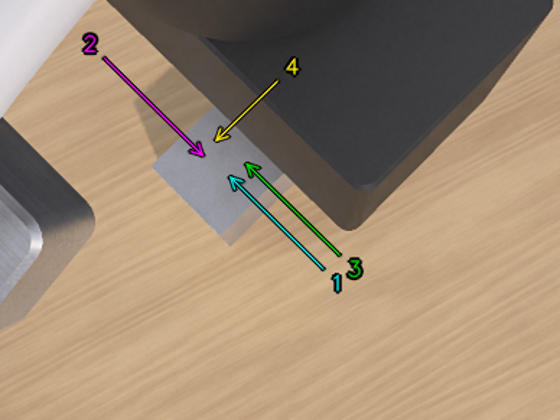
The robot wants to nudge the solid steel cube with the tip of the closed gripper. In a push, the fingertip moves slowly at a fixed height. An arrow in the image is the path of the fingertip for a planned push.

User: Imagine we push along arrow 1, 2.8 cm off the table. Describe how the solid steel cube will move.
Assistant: It slides along with almost no turn.
